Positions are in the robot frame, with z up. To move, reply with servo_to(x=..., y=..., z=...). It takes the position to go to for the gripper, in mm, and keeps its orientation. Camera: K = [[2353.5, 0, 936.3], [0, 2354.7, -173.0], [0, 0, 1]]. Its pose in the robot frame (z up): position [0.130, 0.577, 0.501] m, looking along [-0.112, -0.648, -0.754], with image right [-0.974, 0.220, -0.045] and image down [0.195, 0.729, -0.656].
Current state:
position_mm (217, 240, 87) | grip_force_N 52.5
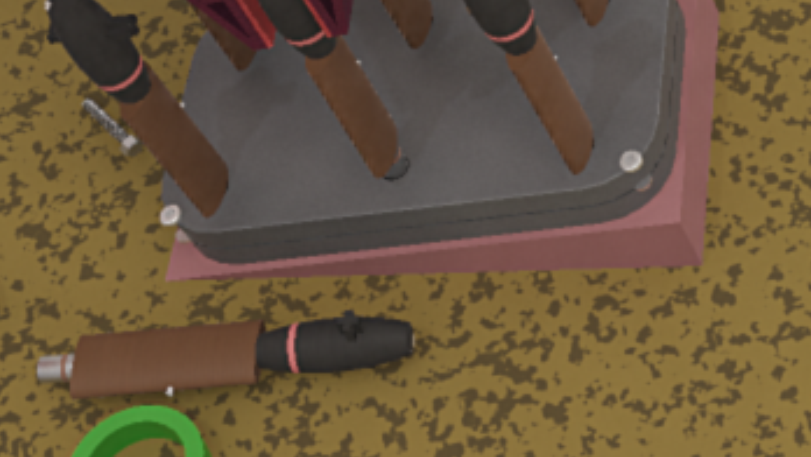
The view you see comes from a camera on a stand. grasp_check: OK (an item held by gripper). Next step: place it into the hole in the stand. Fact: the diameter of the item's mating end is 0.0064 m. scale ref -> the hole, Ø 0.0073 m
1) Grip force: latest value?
52.5 N

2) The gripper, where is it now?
(217, 240, 87)
